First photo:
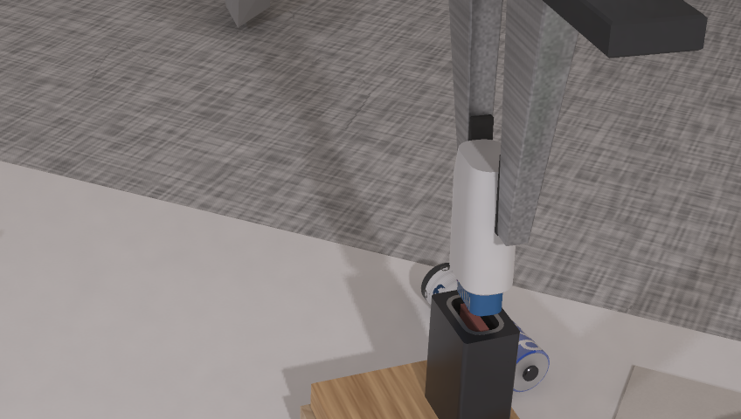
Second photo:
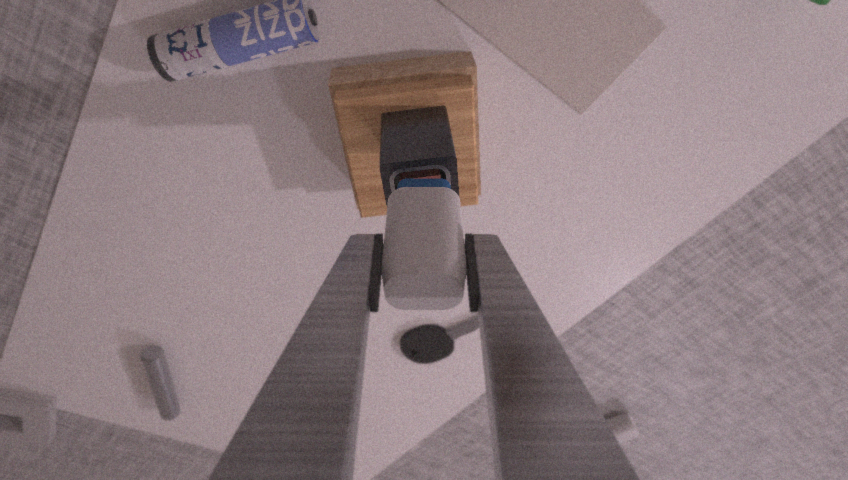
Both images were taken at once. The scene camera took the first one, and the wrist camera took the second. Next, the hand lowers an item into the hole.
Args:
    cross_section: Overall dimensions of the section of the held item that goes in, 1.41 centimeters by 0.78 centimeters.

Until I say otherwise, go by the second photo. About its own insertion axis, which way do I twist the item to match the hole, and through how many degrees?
Counterclockwise, through 6 degrees.

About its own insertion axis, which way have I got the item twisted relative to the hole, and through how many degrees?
Clockwise, through 6 degrees.

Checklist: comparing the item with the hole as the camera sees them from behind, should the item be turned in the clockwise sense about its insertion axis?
No

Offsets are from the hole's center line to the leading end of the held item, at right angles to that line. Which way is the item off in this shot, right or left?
It's off to the right.

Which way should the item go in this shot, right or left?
It should go left.

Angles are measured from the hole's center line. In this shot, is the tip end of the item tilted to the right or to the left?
It's tilted to the right.

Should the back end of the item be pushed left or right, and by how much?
Right, 3°
